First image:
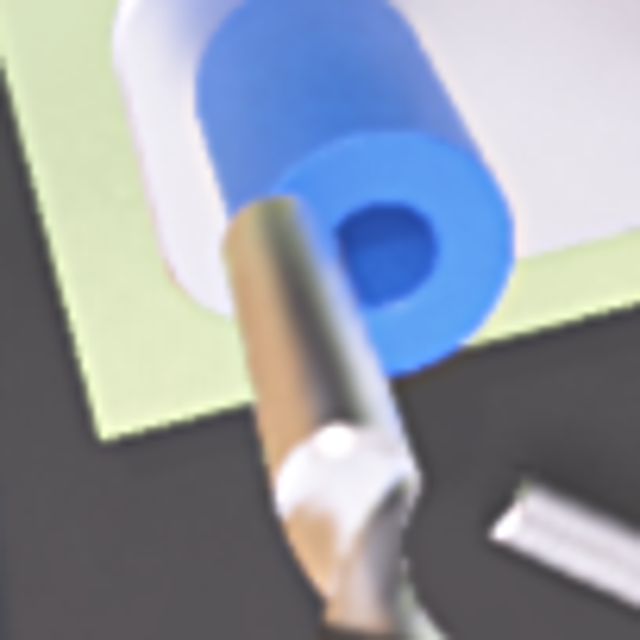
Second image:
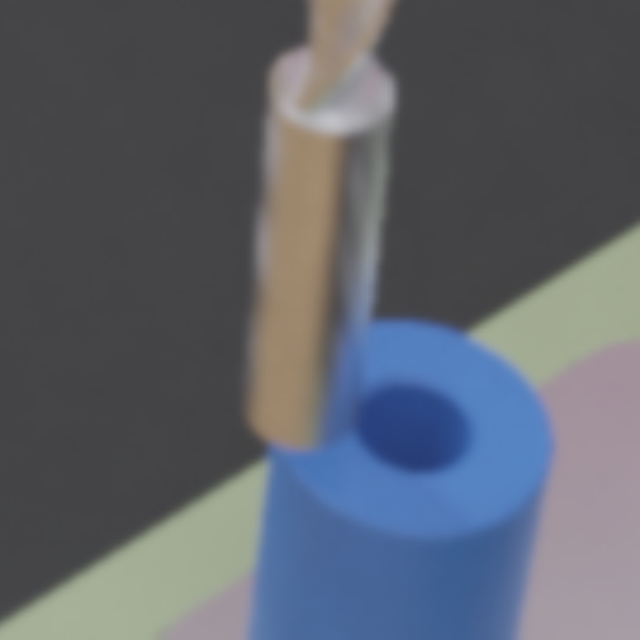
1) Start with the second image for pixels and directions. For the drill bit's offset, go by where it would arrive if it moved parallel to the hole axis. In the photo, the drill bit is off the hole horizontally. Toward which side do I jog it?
The right side

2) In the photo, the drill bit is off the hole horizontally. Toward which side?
The left side

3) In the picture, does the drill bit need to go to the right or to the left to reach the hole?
It needs to go to the right.

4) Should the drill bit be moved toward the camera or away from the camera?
away from the camera

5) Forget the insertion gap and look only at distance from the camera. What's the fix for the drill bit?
Move it away from the camera.

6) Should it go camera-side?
No.
